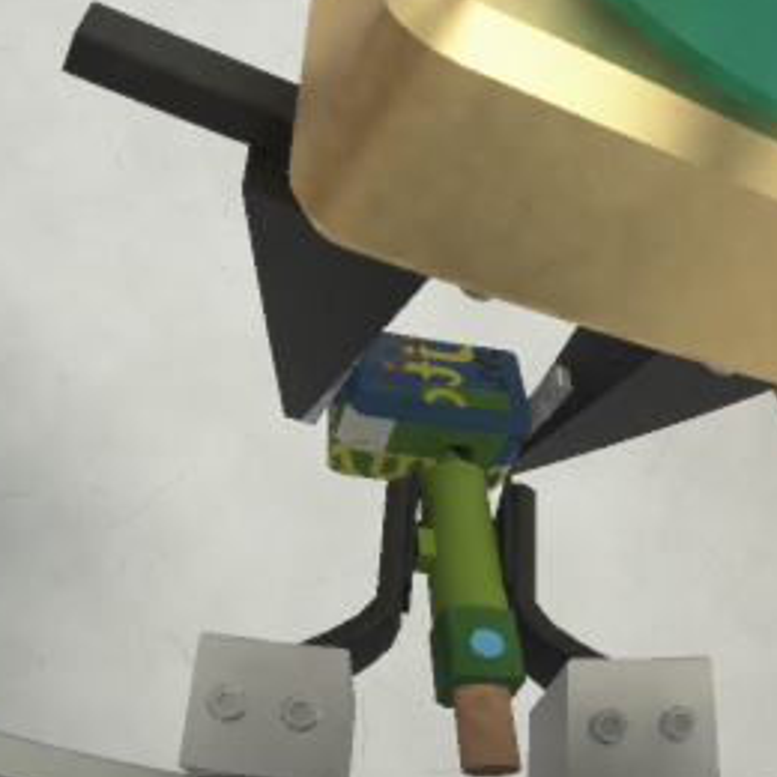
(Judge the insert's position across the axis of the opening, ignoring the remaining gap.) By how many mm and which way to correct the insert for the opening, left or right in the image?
1.2 mm right

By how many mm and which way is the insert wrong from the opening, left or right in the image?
1.2 mm left
